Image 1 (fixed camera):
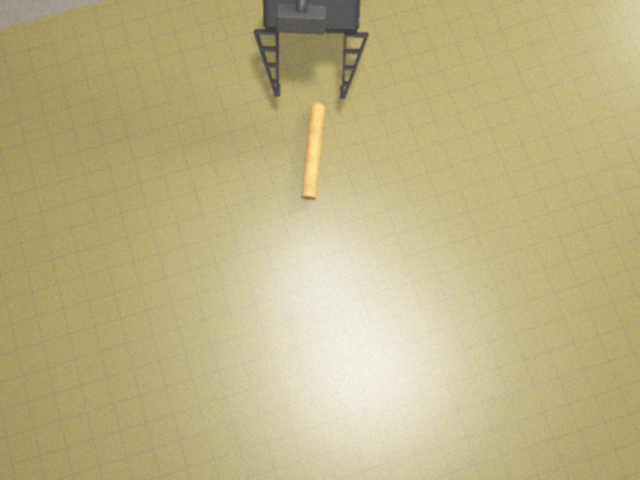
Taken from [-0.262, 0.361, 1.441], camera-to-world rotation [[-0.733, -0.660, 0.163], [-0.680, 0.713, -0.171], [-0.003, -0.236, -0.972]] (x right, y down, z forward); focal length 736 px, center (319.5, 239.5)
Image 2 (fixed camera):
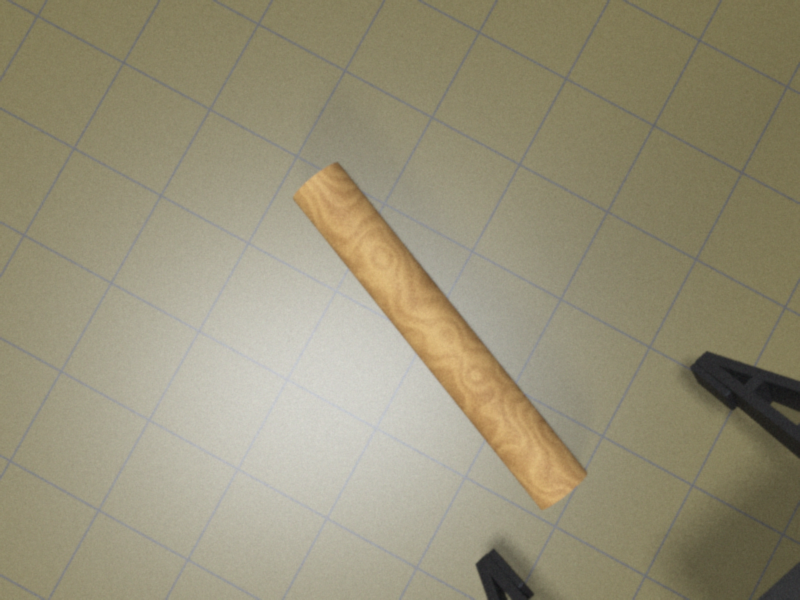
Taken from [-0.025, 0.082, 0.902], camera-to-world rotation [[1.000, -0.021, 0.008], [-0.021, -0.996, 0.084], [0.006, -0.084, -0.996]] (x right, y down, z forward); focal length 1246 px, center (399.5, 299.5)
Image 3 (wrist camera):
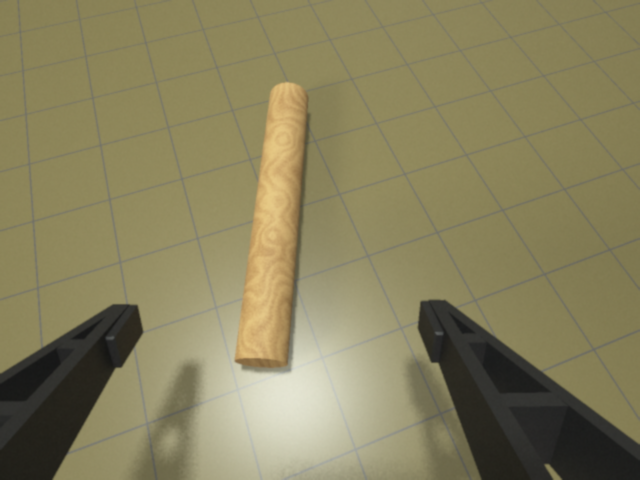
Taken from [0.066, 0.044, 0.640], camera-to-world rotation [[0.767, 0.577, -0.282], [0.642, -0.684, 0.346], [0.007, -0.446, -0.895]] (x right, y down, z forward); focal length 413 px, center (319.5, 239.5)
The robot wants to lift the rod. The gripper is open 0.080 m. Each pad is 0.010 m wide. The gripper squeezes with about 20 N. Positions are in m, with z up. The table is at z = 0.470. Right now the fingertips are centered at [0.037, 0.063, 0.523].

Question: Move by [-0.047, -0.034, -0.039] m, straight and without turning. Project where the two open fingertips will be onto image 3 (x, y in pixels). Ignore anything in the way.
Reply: [30, 334] and [242, 331]

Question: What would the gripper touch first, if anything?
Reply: The rod
